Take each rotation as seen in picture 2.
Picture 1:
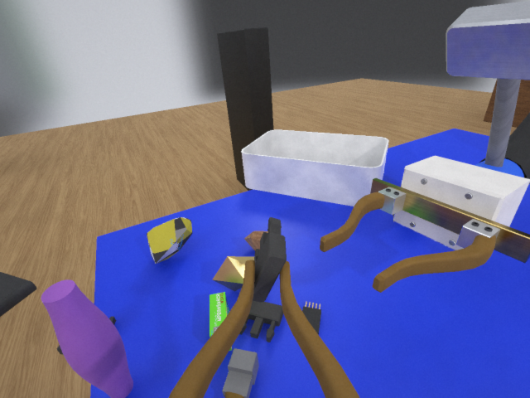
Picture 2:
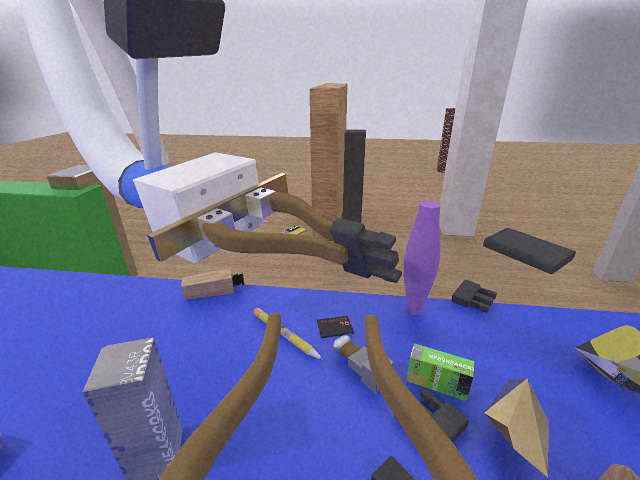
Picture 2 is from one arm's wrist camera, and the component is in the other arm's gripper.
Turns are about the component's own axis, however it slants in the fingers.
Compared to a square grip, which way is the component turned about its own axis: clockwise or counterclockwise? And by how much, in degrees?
18° counterclockwise
